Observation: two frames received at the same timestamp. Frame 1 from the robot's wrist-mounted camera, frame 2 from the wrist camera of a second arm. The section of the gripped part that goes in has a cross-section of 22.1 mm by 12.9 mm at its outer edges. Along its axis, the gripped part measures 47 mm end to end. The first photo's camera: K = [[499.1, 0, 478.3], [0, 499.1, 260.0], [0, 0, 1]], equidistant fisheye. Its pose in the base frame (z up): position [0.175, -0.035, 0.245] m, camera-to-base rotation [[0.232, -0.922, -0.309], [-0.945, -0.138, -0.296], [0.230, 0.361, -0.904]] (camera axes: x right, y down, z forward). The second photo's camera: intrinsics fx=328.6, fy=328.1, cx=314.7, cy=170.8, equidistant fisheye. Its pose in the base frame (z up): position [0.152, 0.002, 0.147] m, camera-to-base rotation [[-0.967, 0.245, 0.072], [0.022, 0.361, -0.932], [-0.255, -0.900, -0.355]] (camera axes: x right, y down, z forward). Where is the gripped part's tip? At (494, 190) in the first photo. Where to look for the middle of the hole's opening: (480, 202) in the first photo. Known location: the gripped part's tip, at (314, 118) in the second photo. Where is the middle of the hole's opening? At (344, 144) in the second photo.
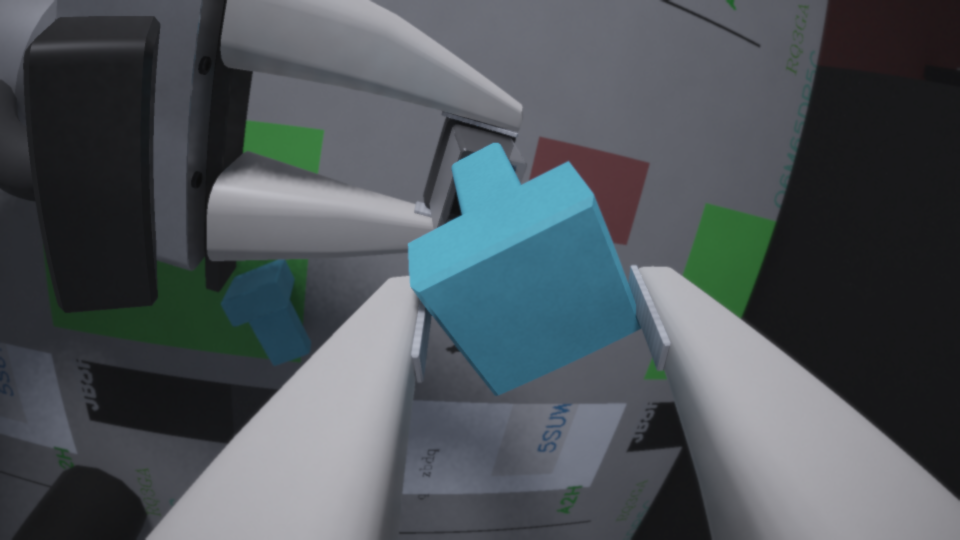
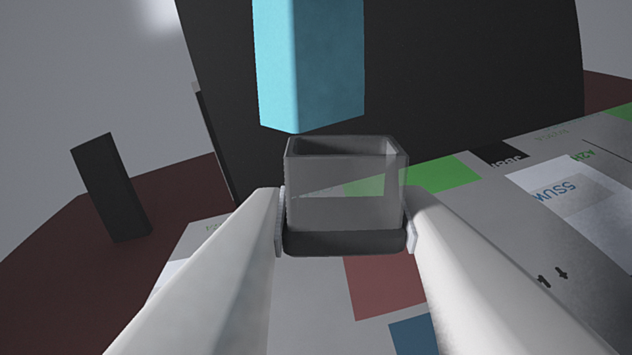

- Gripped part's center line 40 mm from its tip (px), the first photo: (531, 289)
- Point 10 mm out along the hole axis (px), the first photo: (486, 221)
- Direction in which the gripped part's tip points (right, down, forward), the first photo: [-0.14, -0.55, 0.82]
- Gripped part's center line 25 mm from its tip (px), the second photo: (310, 6)
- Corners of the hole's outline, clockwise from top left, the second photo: (297, 137), (385, 136), (398, 153), (294, 154)
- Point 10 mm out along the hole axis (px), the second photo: (344, 101)
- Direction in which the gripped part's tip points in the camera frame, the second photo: [0.03, 0.92, 0.40]
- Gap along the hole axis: 6 mm
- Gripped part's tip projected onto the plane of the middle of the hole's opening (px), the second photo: (314, 144)
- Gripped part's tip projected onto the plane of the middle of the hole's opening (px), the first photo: (489, 179)

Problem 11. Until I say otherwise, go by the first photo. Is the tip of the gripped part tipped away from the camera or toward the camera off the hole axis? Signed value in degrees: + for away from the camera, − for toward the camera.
+2

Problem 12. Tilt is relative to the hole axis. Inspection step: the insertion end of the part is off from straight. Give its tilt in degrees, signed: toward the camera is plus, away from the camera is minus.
-2°

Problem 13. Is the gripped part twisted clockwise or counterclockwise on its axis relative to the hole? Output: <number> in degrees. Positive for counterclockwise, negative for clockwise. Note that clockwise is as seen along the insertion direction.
+44

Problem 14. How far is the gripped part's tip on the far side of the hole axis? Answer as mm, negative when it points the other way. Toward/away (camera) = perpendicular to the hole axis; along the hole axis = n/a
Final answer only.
-5

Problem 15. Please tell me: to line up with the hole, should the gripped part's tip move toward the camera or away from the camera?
Away

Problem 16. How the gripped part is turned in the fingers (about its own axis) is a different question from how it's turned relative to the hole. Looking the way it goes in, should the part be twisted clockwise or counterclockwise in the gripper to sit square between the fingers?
It should be twisted clockwise in the gripper.

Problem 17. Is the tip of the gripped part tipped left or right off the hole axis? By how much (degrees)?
Right, 1°

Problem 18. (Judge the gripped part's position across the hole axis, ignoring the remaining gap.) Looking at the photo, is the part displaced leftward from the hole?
No

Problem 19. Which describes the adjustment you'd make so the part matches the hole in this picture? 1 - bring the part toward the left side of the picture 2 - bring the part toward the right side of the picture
1

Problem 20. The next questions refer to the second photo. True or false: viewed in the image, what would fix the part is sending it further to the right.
True

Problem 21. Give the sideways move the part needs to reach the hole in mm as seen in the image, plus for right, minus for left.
+7 mm

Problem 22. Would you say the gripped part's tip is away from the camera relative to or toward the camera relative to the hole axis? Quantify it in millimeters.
0 mm
